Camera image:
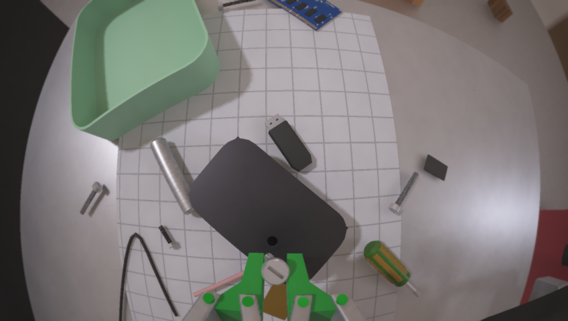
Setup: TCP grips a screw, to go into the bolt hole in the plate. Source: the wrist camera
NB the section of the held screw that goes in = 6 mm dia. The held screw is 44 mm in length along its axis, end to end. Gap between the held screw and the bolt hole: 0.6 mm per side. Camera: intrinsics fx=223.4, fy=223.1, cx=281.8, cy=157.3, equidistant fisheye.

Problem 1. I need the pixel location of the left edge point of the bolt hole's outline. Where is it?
[267, 241]

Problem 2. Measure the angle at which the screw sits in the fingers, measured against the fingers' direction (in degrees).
47 degrees

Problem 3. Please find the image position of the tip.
[268, 257]

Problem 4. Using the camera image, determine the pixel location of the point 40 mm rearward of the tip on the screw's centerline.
[275, 270]

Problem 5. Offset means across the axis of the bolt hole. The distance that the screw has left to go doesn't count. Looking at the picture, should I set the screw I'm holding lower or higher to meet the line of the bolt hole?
higher

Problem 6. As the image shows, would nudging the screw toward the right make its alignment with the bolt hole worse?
No

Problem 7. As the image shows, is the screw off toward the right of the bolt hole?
No

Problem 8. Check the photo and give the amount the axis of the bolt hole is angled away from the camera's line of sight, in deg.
13 degrees

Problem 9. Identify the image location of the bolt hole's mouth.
[272, 241]

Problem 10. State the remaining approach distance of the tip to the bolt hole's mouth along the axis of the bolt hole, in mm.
Hard to tell when looking along the axis: roughly 22 to 39 mm. A look from the side would help.

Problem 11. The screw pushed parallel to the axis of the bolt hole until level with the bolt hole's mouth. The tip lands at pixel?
[269, 247]

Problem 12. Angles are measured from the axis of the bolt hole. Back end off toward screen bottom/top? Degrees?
Toward screen top, 9°

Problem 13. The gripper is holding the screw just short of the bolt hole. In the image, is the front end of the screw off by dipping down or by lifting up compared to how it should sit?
down

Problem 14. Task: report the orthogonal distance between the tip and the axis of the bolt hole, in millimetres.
5 mm
